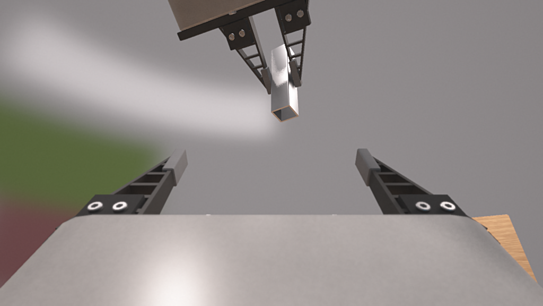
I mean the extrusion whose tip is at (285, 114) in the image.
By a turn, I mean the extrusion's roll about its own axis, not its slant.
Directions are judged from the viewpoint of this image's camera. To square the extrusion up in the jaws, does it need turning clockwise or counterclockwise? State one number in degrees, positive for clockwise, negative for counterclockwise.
10
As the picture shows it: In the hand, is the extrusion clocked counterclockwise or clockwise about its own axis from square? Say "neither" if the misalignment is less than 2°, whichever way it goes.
Counterclockwise
